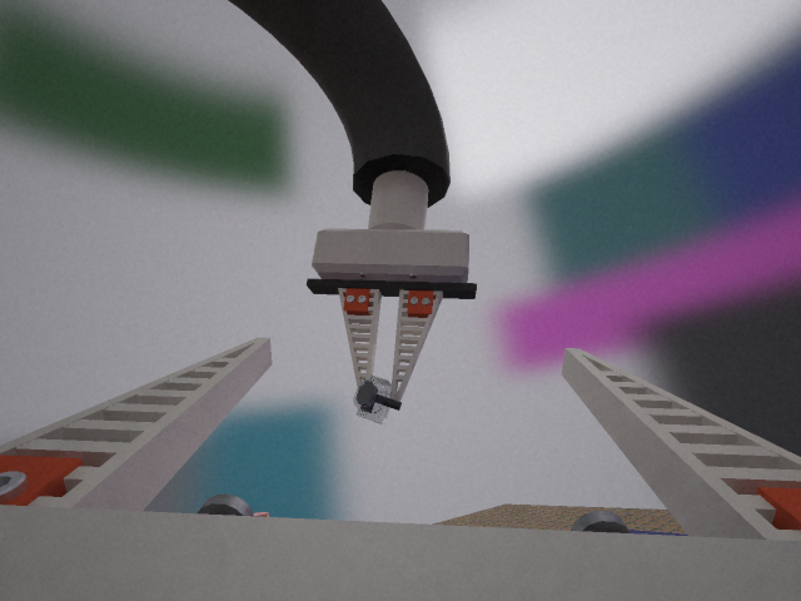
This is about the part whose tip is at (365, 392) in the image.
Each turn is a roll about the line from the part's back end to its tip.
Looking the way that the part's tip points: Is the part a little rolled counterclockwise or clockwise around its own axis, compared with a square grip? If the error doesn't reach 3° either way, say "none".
counterclockwise
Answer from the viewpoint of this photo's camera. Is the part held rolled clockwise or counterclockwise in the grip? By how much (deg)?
14.4° clockwise
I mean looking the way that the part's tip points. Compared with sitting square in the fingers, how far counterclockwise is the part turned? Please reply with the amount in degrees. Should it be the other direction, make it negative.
14.4
